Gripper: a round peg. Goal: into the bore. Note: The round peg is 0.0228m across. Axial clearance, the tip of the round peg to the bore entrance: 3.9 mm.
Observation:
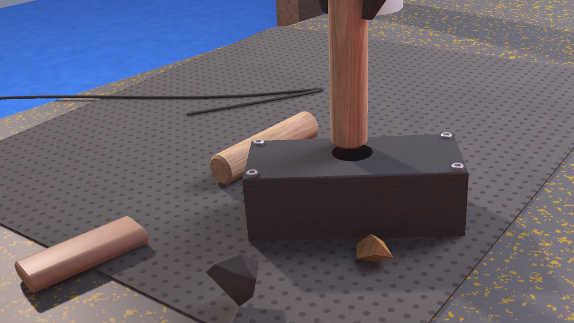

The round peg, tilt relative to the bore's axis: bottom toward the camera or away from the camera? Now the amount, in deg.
0°

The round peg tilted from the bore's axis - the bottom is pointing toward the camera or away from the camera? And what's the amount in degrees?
0°

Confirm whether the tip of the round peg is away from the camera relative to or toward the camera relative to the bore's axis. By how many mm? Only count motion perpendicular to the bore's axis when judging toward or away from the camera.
away, 6 mm

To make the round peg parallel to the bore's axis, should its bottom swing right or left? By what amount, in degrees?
right, 1°

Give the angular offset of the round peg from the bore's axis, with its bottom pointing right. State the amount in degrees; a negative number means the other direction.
-1

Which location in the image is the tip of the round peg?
(349, 142)

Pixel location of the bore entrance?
(352, 152)

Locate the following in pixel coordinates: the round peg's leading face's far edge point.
(348, 136)

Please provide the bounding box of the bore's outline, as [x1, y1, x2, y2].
[331, 143, 372, 161]

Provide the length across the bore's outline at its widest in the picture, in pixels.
41 px

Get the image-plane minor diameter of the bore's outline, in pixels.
18 px

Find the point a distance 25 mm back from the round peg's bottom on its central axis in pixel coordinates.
(348, 105)

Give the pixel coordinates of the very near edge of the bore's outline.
(352, 161)

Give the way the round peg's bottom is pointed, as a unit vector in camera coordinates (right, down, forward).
[0.05, 0.90, 0.44]

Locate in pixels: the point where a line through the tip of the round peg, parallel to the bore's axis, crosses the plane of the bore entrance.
(349, 148)
